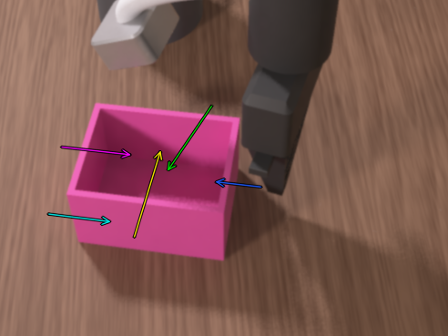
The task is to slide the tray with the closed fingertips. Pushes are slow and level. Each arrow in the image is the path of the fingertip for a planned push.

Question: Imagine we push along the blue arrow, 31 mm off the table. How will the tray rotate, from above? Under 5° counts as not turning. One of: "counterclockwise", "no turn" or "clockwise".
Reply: no turn
